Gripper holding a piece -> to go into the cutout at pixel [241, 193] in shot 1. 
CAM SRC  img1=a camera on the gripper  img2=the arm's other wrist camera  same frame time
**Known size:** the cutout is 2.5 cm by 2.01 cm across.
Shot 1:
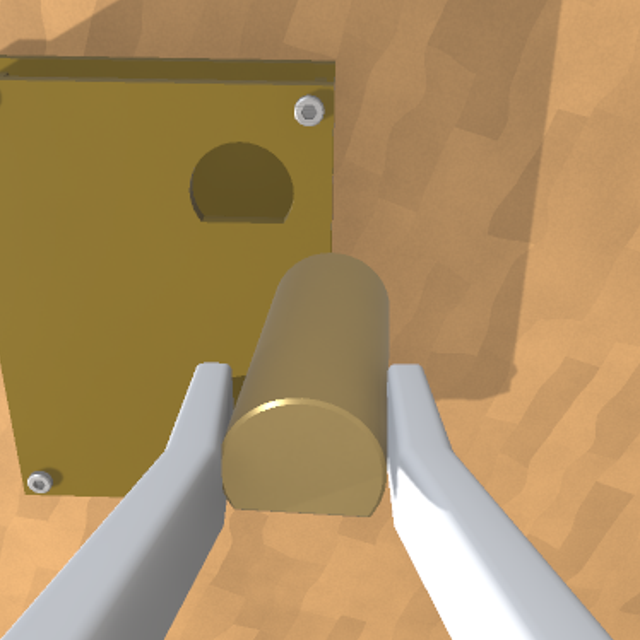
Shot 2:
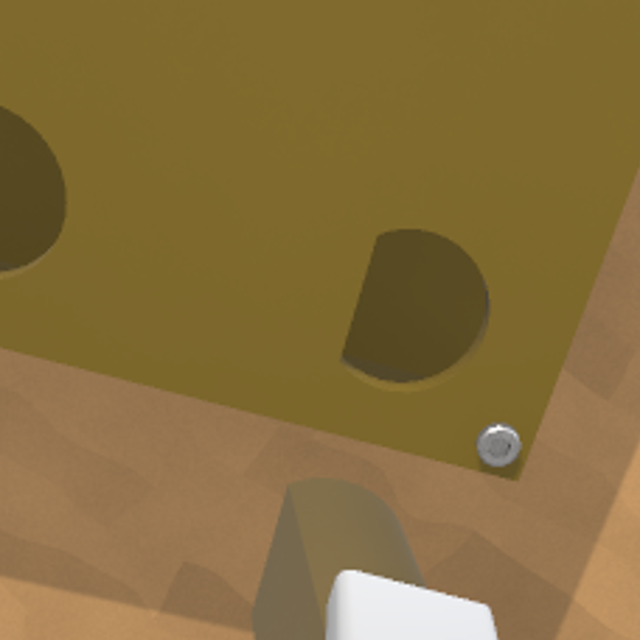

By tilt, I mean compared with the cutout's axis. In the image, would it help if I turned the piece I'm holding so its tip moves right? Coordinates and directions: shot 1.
No
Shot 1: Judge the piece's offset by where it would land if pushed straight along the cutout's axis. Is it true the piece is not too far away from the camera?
No
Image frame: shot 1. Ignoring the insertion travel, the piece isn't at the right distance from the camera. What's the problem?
It's too far from the camera.
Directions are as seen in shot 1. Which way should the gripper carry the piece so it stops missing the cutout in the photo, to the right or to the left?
It should carry it to the left.
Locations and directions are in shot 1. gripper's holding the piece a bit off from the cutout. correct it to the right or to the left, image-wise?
to the left
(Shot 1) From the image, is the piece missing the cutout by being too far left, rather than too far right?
No
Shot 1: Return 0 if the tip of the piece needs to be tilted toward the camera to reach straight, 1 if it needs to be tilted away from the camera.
0
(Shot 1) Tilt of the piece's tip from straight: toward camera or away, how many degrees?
Away, 4.1°
